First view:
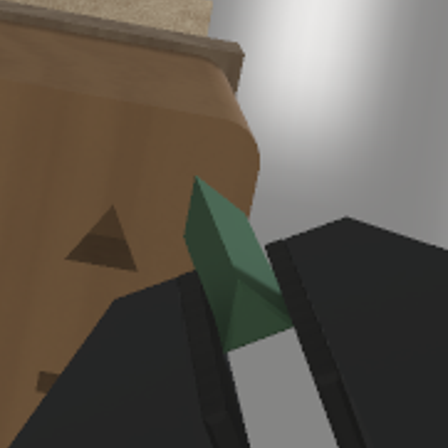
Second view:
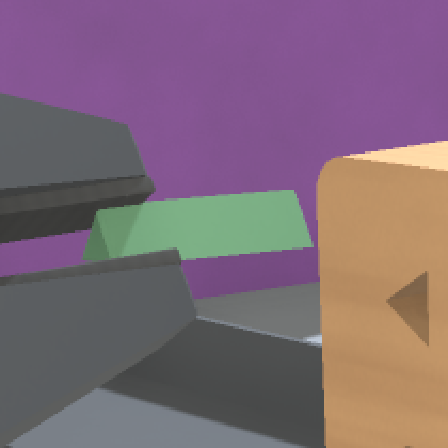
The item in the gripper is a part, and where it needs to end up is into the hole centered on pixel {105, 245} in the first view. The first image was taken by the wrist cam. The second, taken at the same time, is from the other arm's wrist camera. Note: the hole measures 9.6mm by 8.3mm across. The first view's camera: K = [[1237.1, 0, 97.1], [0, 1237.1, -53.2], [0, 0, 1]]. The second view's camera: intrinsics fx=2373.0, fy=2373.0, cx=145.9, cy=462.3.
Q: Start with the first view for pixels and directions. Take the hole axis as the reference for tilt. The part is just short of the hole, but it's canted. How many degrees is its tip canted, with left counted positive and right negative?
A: +3.0°
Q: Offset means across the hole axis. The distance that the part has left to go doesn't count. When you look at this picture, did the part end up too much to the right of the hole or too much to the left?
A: right
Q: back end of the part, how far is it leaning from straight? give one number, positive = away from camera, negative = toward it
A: +2.2°
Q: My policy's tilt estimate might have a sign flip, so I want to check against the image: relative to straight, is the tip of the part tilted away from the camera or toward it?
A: The tip is tilted toward the camera.
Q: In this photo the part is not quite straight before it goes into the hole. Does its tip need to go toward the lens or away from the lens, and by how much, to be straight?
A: Away from the lens, 2.2°
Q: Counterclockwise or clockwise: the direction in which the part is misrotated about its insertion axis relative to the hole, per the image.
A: counterclockwise
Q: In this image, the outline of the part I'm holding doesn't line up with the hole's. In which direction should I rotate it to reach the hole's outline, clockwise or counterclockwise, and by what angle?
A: Clockwise, 31.0°.
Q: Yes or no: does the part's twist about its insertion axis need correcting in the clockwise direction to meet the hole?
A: Yes
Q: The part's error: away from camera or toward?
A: Toward the camera.
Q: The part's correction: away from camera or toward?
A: Away from the camera.
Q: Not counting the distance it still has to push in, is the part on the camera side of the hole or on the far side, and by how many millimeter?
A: On the camera side, 6.6 mm.
